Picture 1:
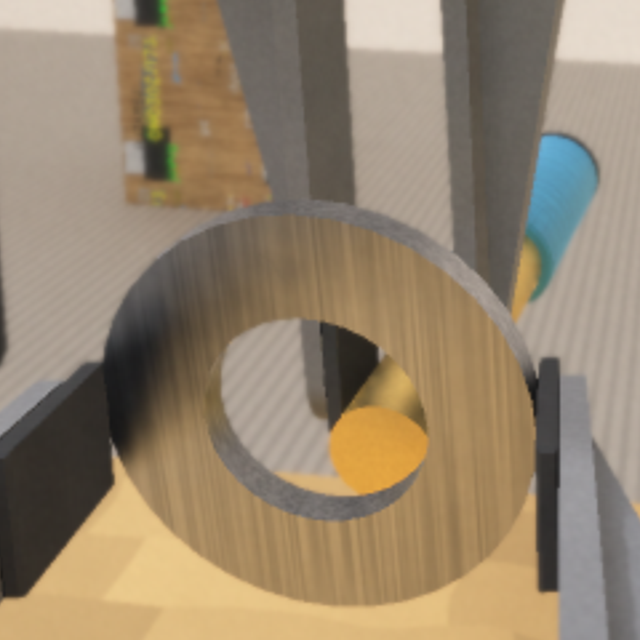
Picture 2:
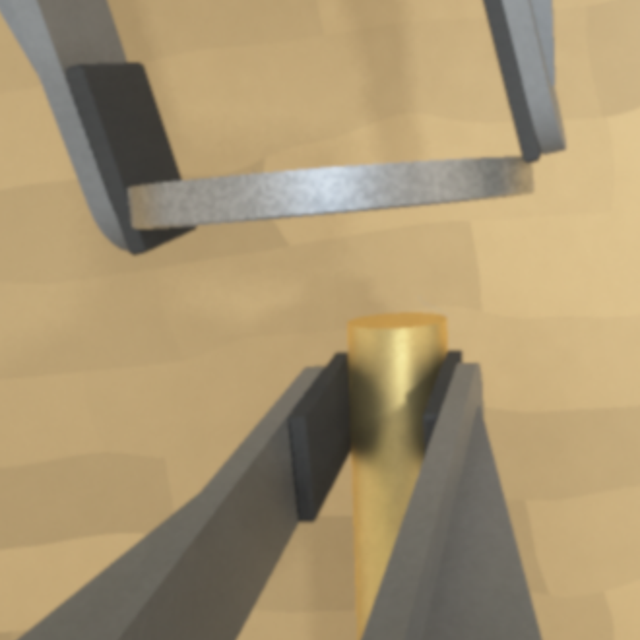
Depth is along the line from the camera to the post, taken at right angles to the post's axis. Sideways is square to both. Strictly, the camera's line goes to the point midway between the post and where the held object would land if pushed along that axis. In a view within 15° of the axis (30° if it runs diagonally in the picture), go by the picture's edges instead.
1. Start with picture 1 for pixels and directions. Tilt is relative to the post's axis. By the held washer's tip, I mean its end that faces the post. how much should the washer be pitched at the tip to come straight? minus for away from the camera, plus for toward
+2°

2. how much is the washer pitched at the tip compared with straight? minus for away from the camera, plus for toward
-2°

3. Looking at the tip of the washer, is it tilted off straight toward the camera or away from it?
Away

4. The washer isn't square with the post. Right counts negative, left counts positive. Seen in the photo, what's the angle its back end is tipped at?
-3°

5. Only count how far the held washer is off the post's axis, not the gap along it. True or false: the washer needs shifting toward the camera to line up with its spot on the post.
False

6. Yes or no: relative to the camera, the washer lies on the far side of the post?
No
